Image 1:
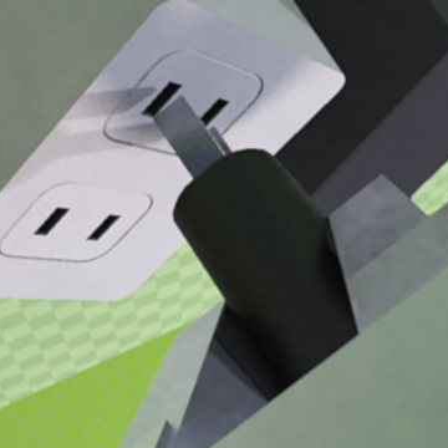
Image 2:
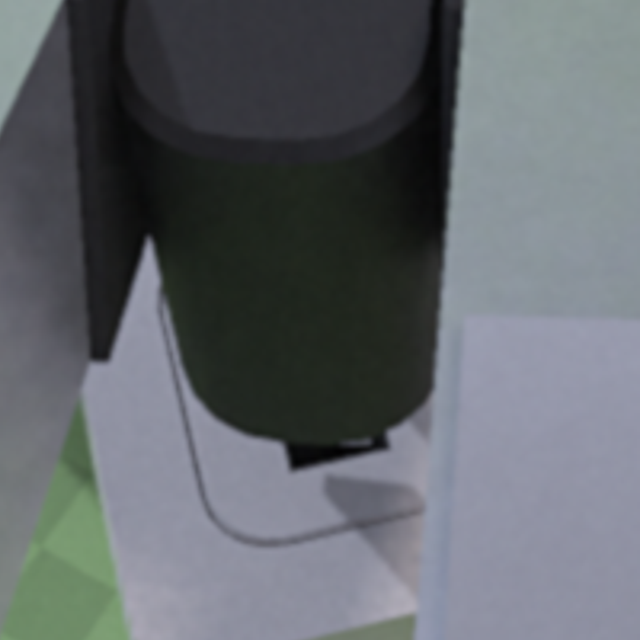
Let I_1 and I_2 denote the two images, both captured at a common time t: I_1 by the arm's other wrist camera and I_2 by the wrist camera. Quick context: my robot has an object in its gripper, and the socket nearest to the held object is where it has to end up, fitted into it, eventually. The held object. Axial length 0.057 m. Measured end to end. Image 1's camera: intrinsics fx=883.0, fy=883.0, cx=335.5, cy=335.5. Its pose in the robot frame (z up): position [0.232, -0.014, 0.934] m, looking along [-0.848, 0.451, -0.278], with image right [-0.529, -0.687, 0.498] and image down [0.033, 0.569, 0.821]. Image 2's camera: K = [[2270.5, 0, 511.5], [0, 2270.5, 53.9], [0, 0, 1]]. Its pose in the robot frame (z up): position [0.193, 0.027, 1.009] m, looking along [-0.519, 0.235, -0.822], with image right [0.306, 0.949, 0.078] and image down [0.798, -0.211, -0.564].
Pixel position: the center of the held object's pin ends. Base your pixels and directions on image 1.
[185, 123]
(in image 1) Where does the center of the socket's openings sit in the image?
[186, 107]
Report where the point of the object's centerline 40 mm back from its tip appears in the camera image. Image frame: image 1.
[310, 304]
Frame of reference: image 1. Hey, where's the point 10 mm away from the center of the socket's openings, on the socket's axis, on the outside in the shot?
[213, 152]
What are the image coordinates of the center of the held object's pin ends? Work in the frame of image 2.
[336, 360]
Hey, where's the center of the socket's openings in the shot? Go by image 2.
[316, 370]
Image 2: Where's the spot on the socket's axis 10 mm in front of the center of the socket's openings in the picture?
[317, 310]
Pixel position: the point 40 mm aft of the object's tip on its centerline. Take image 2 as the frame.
[305, 81]
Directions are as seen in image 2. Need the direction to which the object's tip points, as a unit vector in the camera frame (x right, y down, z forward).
[-0.02, 0.55, 0.84]
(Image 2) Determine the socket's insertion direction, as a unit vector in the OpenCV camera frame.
[-0.08, 0.56, 0.82]
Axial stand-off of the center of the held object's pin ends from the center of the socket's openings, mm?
2.5 mm
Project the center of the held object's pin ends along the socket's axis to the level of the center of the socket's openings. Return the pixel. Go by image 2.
[335, 374]
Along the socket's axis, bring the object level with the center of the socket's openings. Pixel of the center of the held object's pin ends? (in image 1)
[178, 112]
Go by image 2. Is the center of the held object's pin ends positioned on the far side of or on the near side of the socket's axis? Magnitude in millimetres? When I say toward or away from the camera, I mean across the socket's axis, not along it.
near side, 0.4 mm
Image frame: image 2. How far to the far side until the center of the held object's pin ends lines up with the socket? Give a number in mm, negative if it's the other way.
0.4
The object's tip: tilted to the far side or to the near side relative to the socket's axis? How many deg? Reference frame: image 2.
far side, 1°
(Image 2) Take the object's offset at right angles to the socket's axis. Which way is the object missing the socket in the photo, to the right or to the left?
It's missing it to the right.
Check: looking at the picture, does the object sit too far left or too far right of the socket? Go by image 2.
Too far right
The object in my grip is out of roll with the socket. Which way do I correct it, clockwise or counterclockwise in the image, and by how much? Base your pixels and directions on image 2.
Counterclockwise, by 18°.
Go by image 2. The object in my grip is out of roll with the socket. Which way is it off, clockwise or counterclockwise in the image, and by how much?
Clockwise, by 18°.
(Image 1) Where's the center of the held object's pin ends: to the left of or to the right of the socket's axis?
left
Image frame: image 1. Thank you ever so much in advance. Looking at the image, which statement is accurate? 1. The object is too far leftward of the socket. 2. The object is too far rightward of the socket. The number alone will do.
1
